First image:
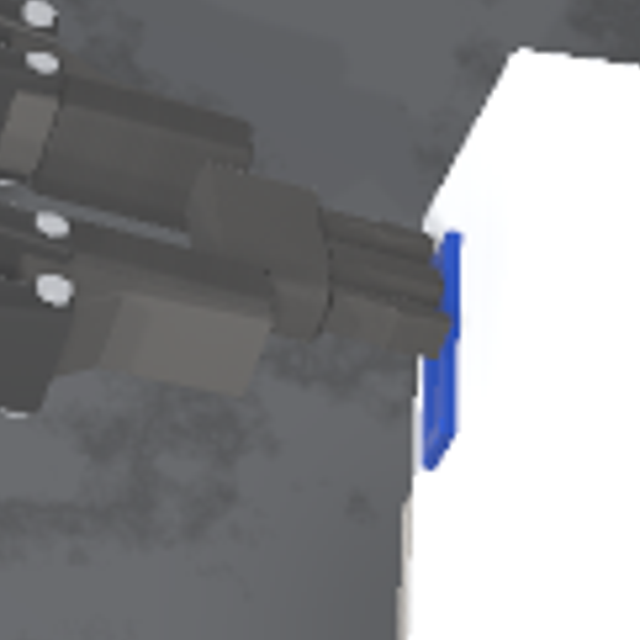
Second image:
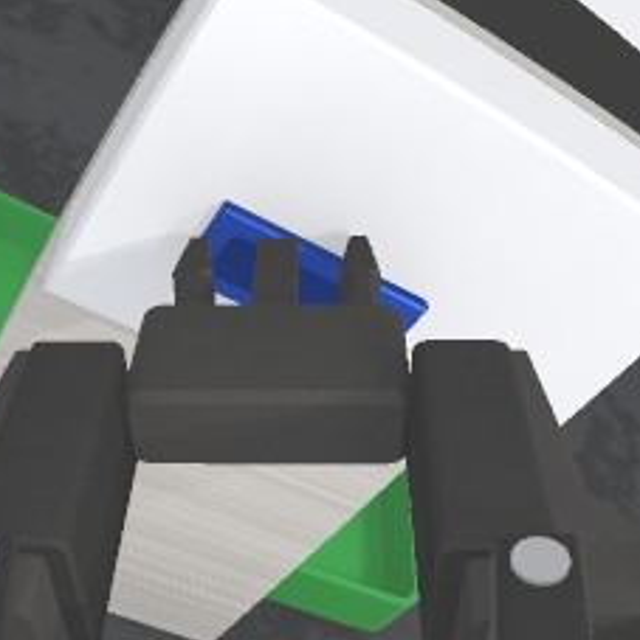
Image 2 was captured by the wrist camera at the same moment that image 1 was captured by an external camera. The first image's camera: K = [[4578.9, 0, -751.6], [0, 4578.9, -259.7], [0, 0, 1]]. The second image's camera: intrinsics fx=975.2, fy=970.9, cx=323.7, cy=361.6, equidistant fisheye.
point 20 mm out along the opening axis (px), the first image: [289, 326]
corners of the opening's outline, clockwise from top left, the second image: [232, 233], [400, 315], [369, 349], [205, 272]
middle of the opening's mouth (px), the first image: [433, 348]
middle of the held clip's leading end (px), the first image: [436, 297]
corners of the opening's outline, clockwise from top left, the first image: [441, 254], [436, 422], [424, 443], [429, 276]
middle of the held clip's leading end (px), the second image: [279, 258]
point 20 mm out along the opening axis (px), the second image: [301, 404]
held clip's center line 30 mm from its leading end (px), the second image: [267, 408]
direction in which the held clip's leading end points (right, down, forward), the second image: [0.00, -0.59, 0.80]
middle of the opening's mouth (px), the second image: [304, 294]

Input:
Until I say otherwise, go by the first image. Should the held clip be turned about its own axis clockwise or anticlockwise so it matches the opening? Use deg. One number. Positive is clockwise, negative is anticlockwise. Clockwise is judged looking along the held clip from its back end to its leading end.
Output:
32

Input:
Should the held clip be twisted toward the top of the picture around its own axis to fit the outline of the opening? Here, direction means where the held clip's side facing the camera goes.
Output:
no
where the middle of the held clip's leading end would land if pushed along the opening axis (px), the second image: [279, 256]

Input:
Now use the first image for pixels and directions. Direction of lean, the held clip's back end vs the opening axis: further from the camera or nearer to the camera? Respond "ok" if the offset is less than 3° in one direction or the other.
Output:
nearer

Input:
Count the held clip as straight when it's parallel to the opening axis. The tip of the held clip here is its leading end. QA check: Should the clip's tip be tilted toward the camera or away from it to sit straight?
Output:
The tip should be tilted 4° toward the camera.
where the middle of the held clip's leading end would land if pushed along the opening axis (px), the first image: [440, 298]
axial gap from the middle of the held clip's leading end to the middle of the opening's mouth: 1 mm

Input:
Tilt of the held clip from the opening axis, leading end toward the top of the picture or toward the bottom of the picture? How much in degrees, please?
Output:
down, 6°
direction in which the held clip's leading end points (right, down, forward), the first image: [0.97, 0.25, -0.01]

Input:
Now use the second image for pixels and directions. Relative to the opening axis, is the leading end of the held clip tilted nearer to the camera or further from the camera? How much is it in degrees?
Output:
further, 7°
